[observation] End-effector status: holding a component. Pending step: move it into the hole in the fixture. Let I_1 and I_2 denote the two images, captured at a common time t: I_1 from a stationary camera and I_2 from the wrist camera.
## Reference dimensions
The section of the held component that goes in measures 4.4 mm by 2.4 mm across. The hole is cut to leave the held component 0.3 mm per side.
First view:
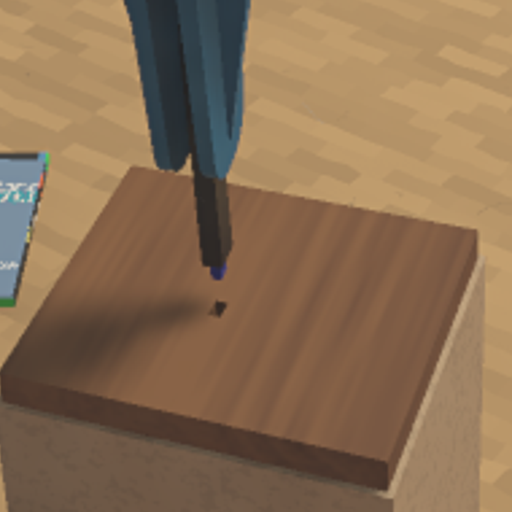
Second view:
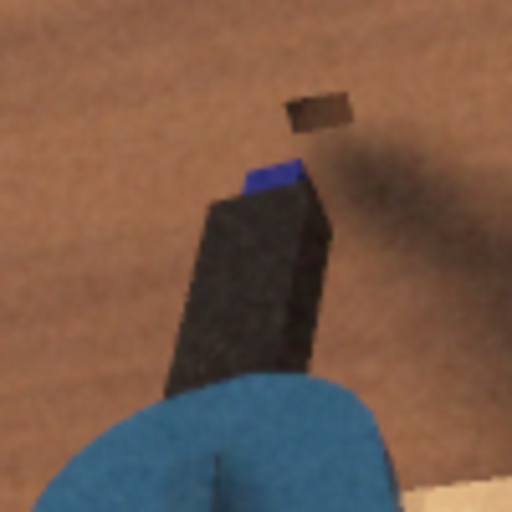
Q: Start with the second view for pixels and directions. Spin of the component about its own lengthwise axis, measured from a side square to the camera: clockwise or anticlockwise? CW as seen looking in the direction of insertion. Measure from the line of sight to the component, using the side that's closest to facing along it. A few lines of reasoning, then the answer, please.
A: Across its tip, its midline runs from (252, 183) to (306, 170)
Square to the camera, that would run from (250, 171) to (307, 182)
So it's rolled about 30° anticlockwise
Answer: anticlockwise
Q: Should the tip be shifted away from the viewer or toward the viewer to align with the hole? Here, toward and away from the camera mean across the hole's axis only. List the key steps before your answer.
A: The second view: tip at (279, 177), hole at (319, 112)
The first view: tip at (219, 273), hole at (218, 309)
Let g be the gap along the axis, d the offset away from the second view's camera, and s the offset to the right in the second view
s ≈ -2.0 mm
In the second view it looks 5.2 mm out along the axis: 0.52 g + 0.85 d + 0.01 s = 5.2
In the first view it looks 7.6 mm out along the axis: 0.75 g + 0.49 d - 0.44 s = 7.6
Solving: g = 8.2 mm, d = 1.1 mm
Answer: toward
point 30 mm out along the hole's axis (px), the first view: (211, 202)
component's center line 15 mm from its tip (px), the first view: (213, 219)
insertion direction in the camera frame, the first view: [0.05, 0.86, 0.52]
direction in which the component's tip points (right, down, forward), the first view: [0.08, 0.86, 0.50]
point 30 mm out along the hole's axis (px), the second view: (273, 343)
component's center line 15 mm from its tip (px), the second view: (254, 299)
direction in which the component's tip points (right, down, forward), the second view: [0.17, -0.69, 0.70]
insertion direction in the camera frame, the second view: [0.17, -0.67, 0.72]
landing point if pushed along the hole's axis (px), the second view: (291, 119)
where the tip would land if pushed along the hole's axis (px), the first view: (221, 302)
